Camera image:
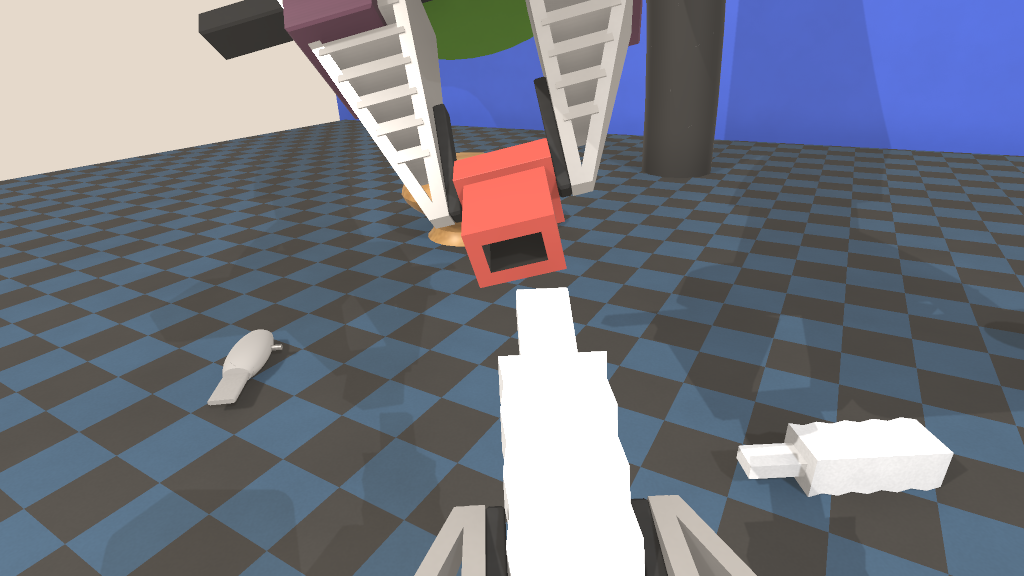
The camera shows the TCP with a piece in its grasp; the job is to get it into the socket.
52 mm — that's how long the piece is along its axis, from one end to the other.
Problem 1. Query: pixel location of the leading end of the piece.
[541, 296]
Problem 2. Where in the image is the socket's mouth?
[515, 252]
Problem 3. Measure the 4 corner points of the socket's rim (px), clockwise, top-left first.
[481, 245], [541, 231], [548, 259], [490, 273]
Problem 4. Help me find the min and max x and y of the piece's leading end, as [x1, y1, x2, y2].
[517, 287, 566, 305]
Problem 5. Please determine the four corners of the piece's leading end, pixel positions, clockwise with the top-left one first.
[517, 289], [566, 287], [564, 303], [517, 305]
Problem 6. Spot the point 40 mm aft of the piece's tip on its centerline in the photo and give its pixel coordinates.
[571, 562]
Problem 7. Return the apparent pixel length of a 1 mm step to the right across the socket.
6.3
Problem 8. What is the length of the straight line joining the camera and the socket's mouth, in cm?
8.6 cm
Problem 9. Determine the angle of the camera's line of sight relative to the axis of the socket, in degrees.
35 degrees
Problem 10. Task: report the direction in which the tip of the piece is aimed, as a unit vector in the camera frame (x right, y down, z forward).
[-0.05, -0.77, 0.64]
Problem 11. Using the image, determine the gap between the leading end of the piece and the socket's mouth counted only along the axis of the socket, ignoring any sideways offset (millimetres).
1.8 mm
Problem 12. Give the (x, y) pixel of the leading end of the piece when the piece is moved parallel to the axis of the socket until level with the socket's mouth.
[540, 289]
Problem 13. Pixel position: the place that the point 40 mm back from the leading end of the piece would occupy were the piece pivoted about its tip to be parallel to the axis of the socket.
[575, 534]
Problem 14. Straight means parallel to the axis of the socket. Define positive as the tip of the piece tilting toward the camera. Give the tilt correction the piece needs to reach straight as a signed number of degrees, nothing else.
-12
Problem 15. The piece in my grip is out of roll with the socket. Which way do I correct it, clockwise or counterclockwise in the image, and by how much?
Counterclockwise, by 13°.
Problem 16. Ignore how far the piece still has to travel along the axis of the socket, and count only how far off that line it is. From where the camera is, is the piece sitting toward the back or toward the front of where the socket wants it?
back
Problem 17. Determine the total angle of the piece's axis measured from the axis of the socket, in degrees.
12 degrees
